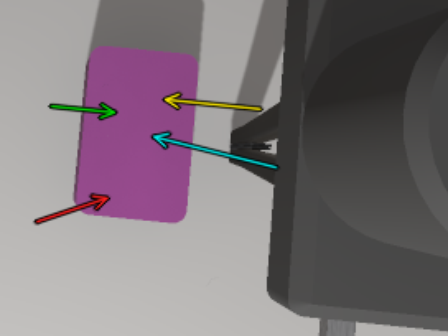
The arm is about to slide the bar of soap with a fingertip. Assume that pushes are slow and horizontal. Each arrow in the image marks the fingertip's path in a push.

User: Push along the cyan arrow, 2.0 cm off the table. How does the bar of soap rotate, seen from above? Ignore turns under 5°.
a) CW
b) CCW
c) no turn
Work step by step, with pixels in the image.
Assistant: The push goes from [276, 167] to [154, 136].
In the image, it goes mostly left.
The center of mass is at [133, 134].
The push's line passes through the center of mass.
Pushing left, through the center of mass, slides it with almost no turn.
Answer: c
